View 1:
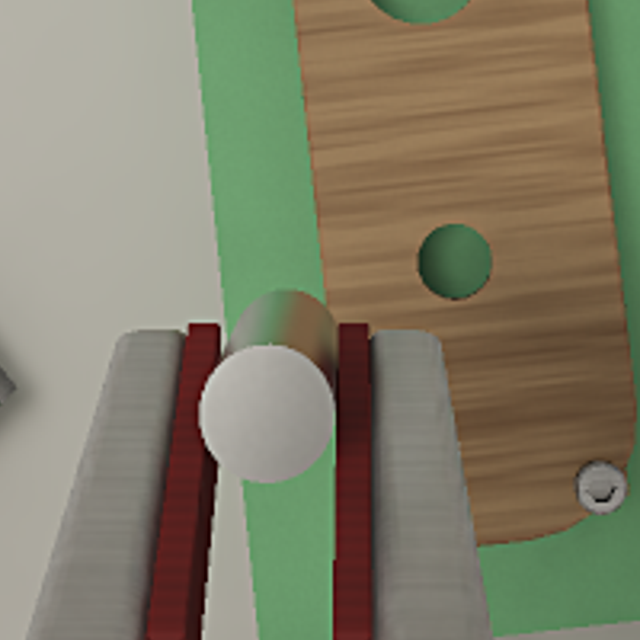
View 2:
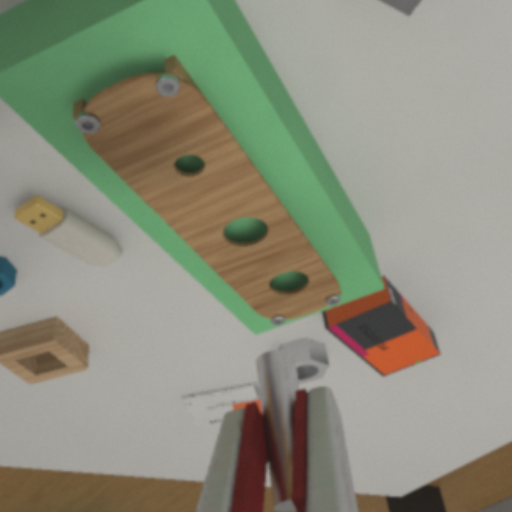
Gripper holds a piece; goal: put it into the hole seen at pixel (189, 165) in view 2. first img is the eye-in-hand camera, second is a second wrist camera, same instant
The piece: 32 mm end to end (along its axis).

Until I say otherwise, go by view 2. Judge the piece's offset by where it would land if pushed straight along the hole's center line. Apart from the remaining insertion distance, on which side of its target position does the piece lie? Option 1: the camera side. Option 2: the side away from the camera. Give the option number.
1

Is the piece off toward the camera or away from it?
toward

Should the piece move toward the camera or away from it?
away

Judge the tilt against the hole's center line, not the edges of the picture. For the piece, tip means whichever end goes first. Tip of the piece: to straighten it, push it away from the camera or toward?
Away

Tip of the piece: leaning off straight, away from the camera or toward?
Toward

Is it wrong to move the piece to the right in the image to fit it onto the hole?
Yes

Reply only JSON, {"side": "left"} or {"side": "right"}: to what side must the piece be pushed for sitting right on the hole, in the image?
{"side": "left"}
